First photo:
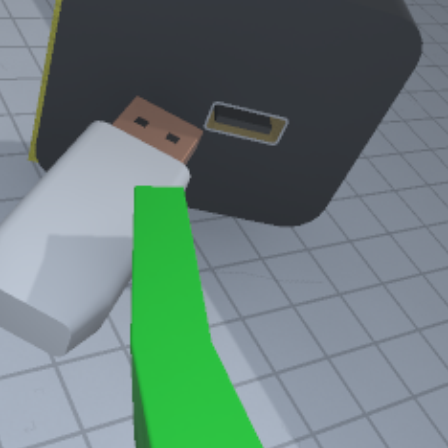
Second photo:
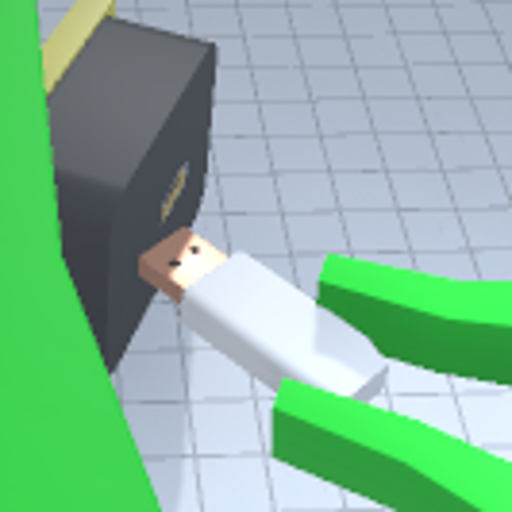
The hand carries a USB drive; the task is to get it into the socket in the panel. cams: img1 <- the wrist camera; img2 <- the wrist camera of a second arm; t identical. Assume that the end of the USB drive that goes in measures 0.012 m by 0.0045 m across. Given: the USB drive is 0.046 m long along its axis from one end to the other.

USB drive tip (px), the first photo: (166, 123)
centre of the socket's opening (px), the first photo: (246, 123)
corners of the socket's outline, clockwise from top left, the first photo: (215, 103), (286, 120), (275, 143), (205, 127)
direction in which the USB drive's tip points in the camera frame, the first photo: [0.37, -0.63, 0.68]
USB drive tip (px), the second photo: (160, 249)
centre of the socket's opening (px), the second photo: (173, 193)
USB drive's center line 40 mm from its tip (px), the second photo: (335, 375)
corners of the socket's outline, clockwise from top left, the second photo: (185, 163), (184, 182), (161, 223), (162, 204)
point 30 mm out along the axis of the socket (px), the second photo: (329, 238)
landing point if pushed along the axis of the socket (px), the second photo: (147, 245)
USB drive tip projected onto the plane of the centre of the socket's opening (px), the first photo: (166, 114)
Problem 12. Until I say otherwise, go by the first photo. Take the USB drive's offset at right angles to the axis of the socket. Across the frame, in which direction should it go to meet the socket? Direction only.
right
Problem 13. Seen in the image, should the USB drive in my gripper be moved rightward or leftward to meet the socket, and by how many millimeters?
Rightward, 12.8 mm
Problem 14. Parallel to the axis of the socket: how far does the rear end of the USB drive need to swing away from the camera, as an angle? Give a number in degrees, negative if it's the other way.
9
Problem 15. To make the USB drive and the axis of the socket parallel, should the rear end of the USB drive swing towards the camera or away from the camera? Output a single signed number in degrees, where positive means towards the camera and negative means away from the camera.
-9
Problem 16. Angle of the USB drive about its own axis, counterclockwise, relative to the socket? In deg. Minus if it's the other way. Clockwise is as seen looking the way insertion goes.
-2
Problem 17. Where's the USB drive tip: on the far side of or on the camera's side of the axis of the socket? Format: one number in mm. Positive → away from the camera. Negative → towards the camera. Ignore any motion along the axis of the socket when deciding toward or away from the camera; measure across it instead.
-3.5
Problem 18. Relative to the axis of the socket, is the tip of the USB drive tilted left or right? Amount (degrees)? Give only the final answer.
right, 21°
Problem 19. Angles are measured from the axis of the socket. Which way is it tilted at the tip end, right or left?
right
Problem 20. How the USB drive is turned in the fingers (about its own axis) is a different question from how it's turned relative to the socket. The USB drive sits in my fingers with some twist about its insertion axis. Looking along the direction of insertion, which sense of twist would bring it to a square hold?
Counterclockwise
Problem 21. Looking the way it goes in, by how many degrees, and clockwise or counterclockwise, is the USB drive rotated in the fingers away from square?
It's rotated 18° clockwise away from square.
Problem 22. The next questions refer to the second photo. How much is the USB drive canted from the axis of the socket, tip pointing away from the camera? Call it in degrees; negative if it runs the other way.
16
